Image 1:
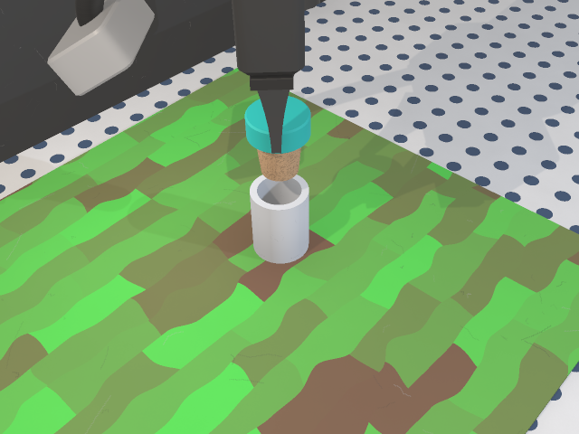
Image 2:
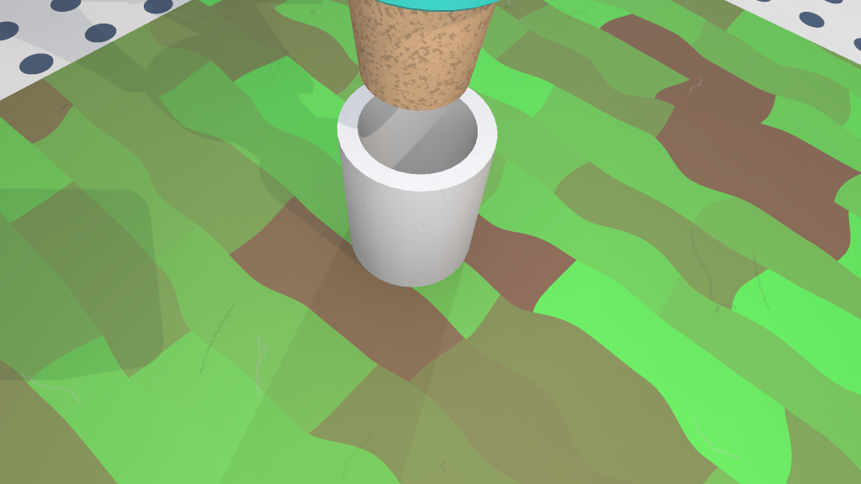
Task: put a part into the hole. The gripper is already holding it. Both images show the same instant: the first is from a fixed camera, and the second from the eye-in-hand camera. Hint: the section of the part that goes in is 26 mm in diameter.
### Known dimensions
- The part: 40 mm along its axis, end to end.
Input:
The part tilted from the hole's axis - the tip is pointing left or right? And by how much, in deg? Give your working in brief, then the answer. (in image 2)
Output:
Tip at [415, 69]
10 mm back along its center line: [419, 26]
If it were straight, that would be at [417, 26]
The difference has a component of 1.2 px right
At about 5.49 px/mm, that's 1.2 / 5.49 = 0.2 mm
Its upper end leans asin(0.2 / 10) = 1° that way, so its tip points left
Answer: 1° left
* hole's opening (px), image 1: [279, 189]
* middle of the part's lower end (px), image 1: [279, 168]
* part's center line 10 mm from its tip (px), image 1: [279, 155]
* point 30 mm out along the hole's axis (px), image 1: [278, 150]
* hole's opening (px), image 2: [418, 126]
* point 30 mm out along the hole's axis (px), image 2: [425, 6]
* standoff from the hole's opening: 15.3 mm
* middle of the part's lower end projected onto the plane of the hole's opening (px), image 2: [412, 124]
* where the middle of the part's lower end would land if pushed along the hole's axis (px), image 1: [280, 188]
